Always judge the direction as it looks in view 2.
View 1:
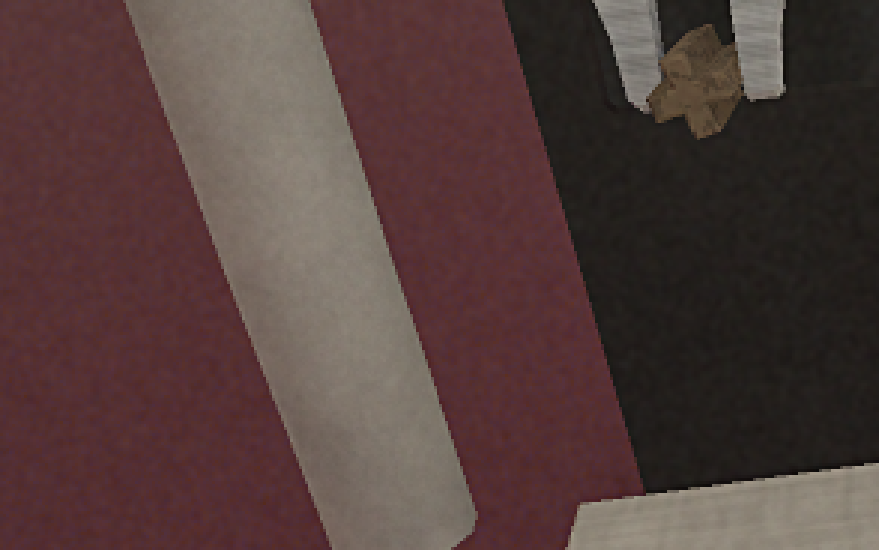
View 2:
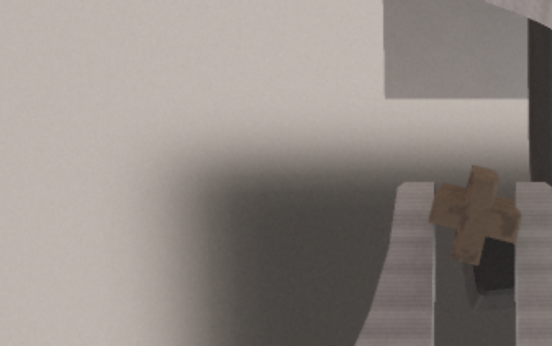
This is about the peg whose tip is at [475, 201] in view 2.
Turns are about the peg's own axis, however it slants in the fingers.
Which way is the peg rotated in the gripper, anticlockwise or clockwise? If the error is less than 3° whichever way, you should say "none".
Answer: Clockwise
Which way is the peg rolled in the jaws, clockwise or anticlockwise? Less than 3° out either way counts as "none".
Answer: Clockwise
